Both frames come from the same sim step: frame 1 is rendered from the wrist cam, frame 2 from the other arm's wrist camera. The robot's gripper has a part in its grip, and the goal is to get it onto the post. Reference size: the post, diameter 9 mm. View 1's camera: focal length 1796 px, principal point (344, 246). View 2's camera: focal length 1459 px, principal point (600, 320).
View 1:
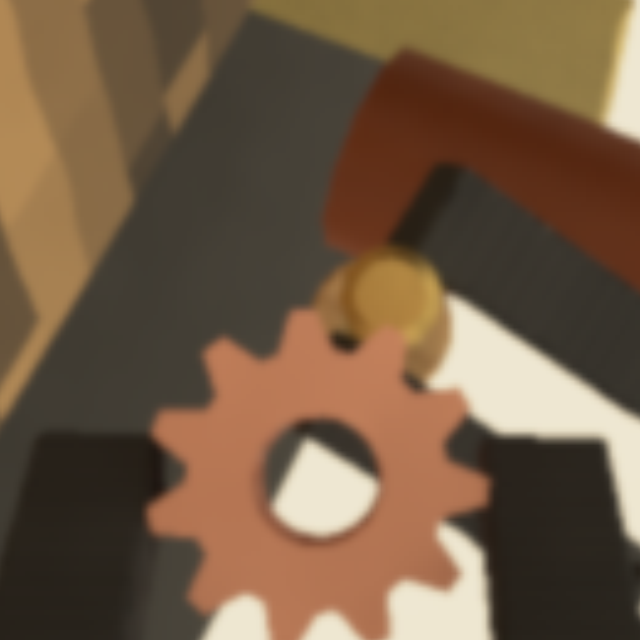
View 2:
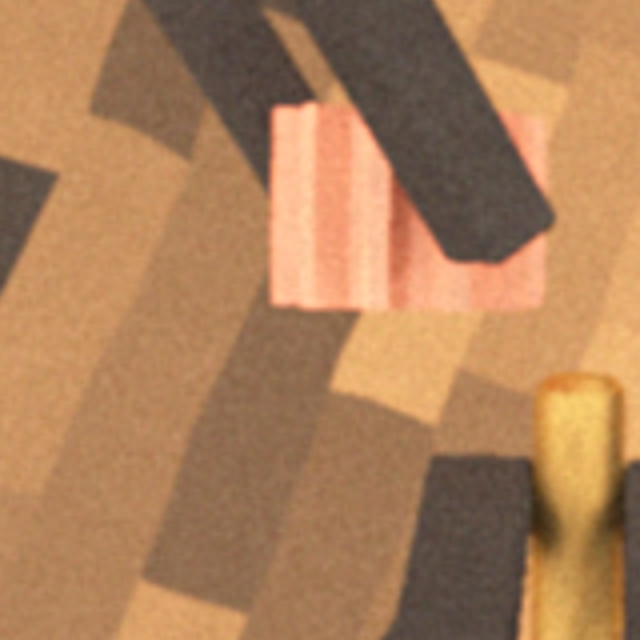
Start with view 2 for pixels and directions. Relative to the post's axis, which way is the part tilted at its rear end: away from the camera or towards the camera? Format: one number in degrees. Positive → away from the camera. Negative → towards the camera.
0
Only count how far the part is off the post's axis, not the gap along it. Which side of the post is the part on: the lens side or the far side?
the lens side
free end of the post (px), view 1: (391, 295)
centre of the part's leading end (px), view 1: (320, 475)
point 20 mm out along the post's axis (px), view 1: (396, 276)
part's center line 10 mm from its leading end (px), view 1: (318, 478)
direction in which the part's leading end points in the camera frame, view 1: [0.00, 0.10, 0.99]
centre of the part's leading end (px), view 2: (408, 303)
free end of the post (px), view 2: (580, 375)
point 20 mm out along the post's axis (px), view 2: (585, 169)
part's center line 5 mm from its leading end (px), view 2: (409, 250)
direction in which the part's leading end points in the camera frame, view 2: [-0.02, 1.00, 0.06]
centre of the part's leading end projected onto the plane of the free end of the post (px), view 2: (407, 374)
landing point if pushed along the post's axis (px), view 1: (321, 473)
